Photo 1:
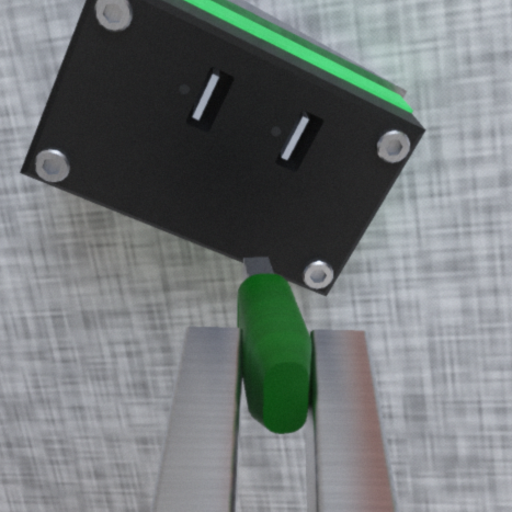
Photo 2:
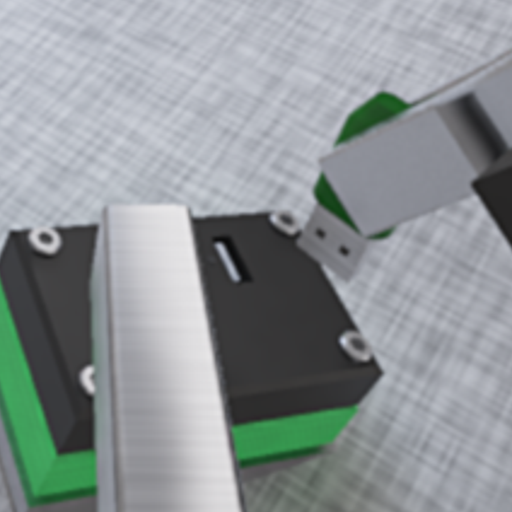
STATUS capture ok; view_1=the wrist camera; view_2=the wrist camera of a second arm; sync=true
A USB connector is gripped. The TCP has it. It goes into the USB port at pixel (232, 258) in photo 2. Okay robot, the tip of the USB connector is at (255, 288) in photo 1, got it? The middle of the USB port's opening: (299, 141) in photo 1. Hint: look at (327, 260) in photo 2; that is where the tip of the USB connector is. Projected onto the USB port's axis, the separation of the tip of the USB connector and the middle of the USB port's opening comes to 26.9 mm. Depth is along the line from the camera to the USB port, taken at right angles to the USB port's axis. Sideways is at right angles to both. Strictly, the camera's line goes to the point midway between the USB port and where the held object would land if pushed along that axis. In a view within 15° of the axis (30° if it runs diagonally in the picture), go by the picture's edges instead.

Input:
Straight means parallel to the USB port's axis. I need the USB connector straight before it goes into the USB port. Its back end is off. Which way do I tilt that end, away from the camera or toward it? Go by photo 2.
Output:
Toward the camera.

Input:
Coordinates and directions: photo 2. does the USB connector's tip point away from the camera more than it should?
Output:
no

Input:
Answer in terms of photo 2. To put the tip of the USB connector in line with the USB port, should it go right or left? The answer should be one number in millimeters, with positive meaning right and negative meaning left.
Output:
-16

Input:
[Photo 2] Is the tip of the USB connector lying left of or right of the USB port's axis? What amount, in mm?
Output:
16 mm right

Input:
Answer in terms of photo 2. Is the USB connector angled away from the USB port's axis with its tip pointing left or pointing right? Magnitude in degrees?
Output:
5.8 degrees right

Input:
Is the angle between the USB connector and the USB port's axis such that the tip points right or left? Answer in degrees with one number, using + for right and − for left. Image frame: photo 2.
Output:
5.8

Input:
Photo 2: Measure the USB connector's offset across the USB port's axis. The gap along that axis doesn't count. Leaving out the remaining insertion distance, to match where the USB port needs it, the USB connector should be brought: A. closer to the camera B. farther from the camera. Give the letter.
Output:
B

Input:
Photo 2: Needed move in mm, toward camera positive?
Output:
-14 mm

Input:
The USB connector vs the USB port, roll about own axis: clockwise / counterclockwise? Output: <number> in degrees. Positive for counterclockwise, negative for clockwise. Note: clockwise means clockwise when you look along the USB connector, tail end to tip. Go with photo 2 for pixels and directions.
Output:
24.7

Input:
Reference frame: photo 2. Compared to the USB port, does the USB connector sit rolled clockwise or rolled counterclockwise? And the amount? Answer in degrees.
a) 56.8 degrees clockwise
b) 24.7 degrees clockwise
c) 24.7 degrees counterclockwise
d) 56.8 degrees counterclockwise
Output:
c

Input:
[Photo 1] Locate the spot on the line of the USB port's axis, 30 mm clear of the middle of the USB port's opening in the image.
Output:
(317, 200)

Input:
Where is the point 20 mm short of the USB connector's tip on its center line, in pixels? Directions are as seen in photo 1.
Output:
(270, 341)

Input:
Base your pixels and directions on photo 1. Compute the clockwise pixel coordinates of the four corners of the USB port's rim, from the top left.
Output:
(302, 109), (324, 119), (296, 172), (274, 163)

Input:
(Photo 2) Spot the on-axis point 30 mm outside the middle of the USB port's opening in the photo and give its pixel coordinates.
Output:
(288, 166)

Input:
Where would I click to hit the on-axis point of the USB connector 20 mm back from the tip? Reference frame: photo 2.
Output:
(368, 179)

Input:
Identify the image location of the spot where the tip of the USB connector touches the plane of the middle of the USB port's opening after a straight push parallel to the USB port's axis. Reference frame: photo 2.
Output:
(270, 341)

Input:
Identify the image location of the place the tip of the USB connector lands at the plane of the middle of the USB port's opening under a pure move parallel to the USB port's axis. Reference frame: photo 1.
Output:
(249, 223)

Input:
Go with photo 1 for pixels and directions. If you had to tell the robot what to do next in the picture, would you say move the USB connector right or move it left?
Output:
I'd say move it right.

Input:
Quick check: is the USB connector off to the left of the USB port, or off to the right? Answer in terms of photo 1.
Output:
It's off to the left.

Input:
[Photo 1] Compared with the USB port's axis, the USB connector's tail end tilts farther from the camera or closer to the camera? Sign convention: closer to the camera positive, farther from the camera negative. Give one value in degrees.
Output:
6.1

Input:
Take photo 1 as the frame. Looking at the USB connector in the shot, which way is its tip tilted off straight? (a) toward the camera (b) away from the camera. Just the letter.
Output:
b
